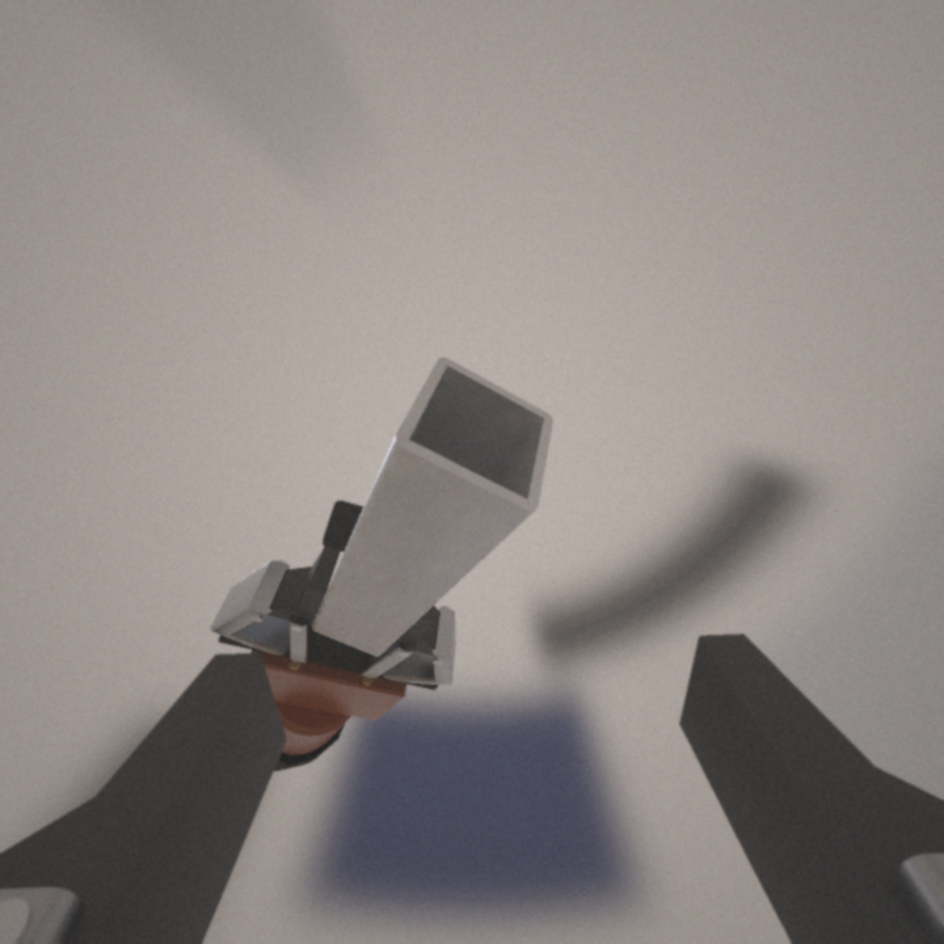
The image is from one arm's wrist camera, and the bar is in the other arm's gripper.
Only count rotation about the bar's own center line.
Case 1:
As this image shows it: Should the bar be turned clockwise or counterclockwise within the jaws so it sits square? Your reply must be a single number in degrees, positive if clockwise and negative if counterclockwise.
-8
